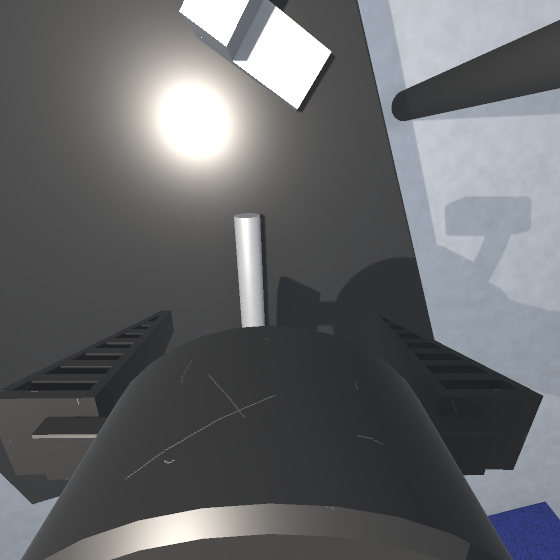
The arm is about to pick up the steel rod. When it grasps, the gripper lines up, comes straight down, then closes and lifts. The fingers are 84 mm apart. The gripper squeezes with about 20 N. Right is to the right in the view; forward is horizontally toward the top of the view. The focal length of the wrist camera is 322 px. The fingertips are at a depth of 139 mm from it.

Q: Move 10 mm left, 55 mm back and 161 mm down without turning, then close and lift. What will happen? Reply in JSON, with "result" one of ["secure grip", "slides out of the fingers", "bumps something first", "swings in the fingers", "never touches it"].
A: {"result": "secure grip"}

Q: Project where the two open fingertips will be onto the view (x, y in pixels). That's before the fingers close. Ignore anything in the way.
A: [217, 288] and [305, 288]

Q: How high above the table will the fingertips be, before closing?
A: 2 mm

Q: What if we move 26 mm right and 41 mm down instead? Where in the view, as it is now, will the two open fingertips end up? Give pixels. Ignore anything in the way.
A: [242, 283] and [394, 284]

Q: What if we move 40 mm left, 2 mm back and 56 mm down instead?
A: [131, 277] and [274, 278]

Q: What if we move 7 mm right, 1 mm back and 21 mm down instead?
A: [200, 301] and [370, 302]

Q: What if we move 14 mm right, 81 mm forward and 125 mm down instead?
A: [229, 129] and [350, 131]

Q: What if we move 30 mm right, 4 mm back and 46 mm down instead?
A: [249, 286] and [396, 287]

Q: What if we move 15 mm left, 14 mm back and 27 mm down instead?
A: [160, 319] and [321, 319]

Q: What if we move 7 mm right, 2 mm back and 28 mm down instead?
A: [202, 297] and [364, 298]

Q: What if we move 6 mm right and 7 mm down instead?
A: [191, 312] and [377, 313]
